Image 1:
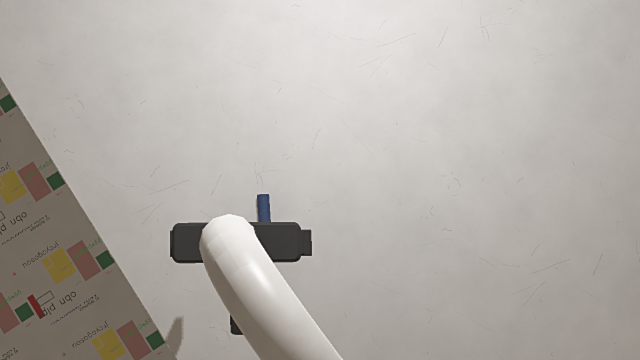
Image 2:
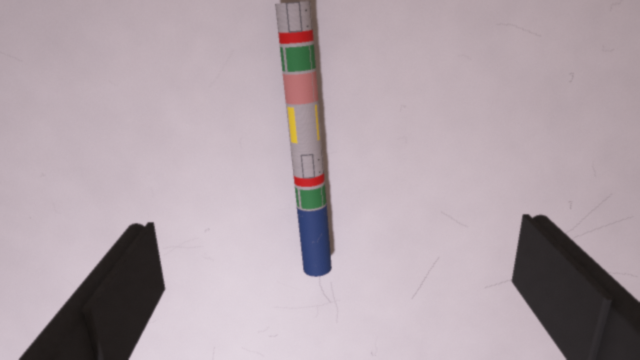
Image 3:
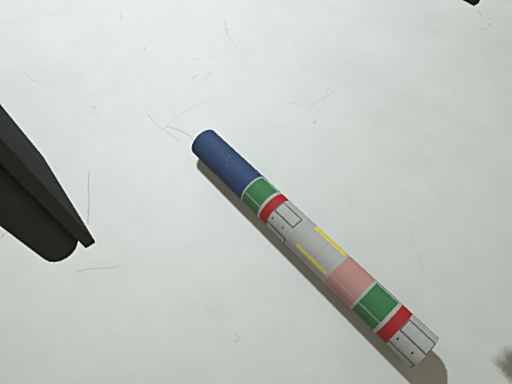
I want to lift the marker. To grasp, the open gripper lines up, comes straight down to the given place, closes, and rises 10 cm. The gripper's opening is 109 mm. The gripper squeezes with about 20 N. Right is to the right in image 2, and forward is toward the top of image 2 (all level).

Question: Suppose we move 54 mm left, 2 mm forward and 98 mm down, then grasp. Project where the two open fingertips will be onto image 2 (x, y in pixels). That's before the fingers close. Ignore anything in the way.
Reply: (114, 151) and (329, 146)

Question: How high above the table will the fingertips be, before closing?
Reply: 7 mm

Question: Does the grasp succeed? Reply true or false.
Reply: true
